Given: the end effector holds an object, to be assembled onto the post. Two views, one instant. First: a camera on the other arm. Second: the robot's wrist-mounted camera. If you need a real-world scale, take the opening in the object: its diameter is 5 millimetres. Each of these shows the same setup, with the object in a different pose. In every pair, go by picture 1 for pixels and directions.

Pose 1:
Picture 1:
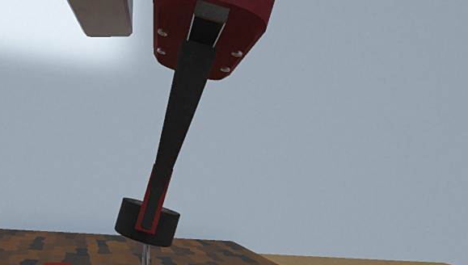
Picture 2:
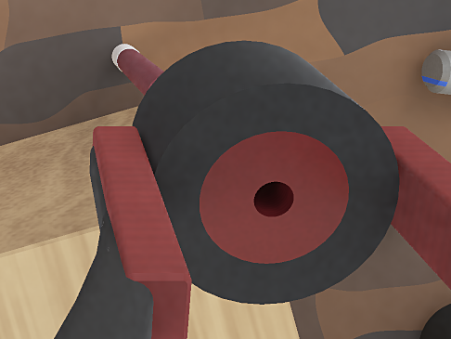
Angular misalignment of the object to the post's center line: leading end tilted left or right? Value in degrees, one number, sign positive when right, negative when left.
-12

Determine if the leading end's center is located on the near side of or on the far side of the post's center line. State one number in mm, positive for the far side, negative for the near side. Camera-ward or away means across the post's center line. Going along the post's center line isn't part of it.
0.1

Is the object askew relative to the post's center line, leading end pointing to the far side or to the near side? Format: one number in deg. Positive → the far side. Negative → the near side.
0
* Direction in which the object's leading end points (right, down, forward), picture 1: [-0.28, 0.96, 0.06]

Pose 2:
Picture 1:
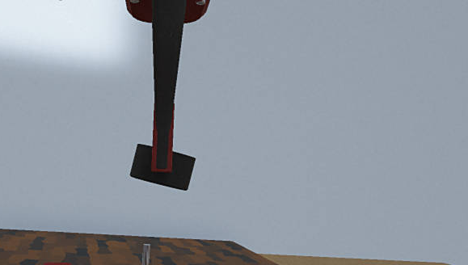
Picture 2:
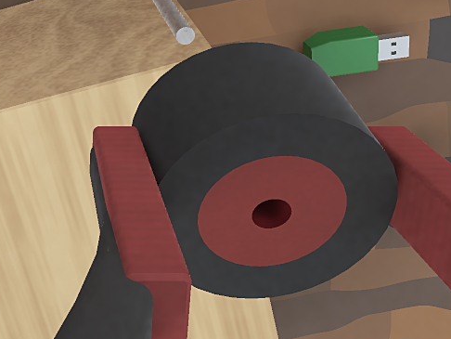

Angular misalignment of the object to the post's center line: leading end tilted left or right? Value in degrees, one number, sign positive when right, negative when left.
-10

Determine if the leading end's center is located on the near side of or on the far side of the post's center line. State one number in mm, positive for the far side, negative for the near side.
0.2

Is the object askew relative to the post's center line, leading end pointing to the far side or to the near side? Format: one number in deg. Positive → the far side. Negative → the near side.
-1
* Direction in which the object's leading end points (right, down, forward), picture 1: [-0.24, 0.97, 0.05]

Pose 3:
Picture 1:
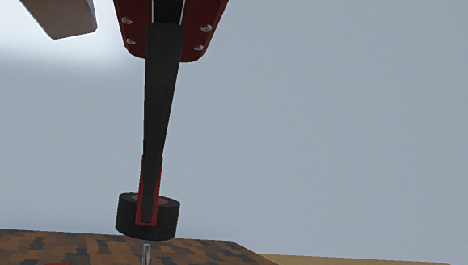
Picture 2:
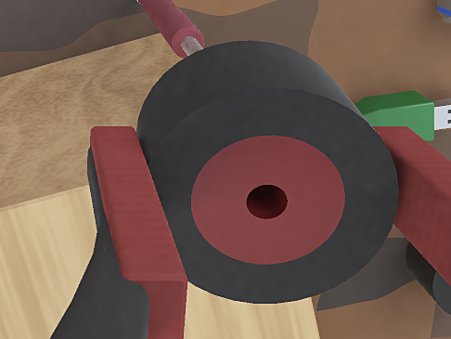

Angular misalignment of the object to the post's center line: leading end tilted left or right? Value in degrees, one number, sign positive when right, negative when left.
-4

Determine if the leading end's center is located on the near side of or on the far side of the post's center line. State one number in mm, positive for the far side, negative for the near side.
-4.7

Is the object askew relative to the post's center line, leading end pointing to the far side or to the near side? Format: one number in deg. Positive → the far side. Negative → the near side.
6
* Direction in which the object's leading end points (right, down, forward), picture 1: [-0.14, 0.98, 0.17]

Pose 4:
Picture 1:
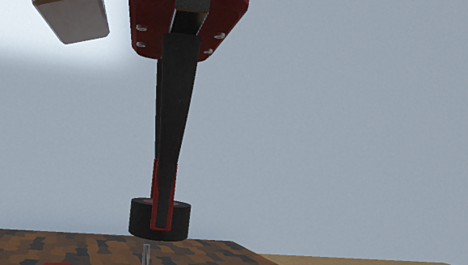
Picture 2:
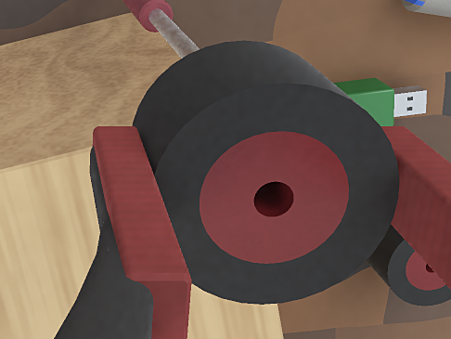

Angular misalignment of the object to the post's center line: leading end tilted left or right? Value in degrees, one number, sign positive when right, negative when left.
-1

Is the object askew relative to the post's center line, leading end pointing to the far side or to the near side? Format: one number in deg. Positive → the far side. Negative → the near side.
2
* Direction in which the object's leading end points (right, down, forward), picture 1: [-0.10, 0.99, 0.10]

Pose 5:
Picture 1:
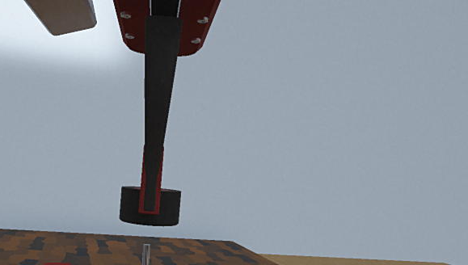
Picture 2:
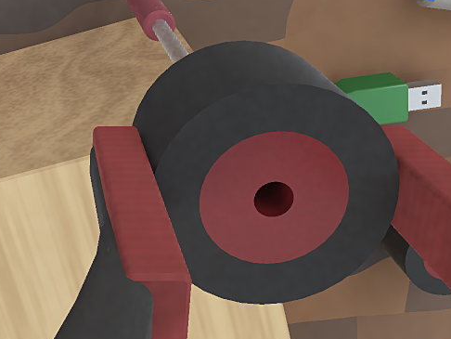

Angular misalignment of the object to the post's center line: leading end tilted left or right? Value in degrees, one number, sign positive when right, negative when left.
0

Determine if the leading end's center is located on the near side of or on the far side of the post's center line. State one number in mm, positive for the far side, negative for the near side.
0.0

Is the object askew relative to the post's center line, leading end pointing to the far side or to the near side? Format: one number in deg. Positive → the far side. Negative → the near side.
0
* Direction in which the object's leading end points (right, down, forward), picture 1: [-0.08, 1.00, 0.06]
